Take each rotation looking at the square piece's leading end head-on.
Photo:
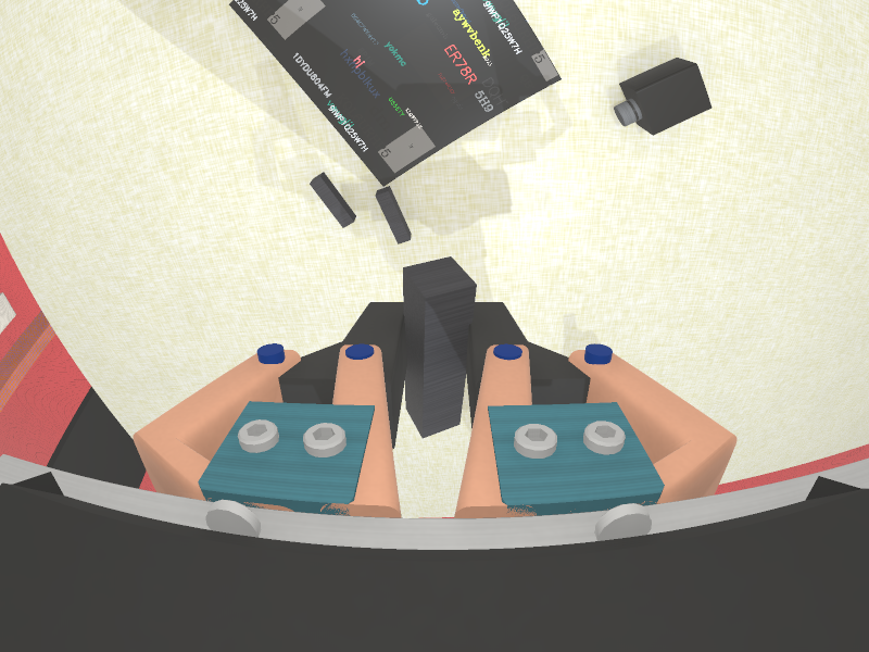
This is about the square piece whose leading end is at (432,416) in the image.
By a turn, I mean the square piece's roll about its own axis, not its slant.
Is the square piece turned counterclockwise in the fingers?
no
